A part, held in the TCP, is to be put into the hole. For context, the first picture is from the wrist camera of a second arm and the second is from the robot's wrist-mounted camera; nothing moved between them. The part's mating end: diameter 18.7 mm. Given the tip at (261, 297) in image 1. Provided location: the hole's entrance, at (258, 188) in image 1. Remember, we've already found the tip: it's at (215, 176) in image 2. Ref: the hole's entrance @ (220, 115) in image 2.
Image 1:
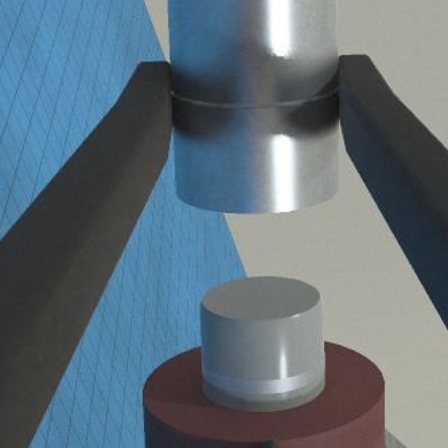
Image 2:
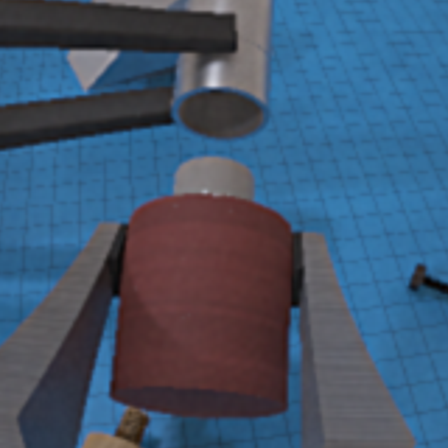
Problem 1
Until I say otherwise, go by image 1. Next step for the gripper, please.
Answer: It's lined up and straight, so slide it straight in.
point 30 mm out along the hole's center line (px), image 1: (263, 375)
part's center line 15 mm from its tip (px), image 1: (264, 389)
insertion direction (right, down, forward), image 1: [-0.02, -0.97, -0.22]
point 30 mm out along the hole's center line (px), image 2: (211, 225)
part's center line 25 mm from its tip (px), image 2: (207, 276)
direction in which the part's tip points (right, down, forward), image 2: [0.05, -0.91, 0.42]
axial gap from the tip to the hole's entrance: 17.3 mm
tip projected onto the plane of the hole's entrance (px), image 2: (220, 115)
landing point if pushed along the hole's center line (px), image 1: (258, 188)
